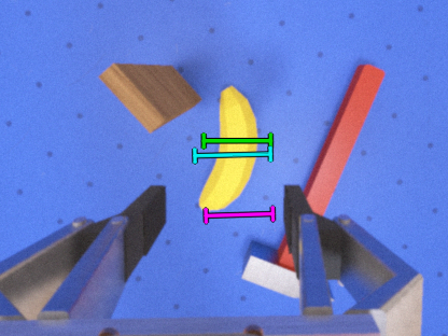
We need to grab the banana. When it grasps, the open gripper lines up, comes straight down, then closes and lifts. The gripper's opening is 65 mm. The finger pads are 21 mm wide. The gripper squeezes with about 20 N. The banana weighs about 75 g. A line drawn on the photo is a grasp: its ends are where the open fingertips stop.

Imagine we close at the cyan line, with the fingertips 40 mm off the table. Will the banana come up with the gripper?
No.
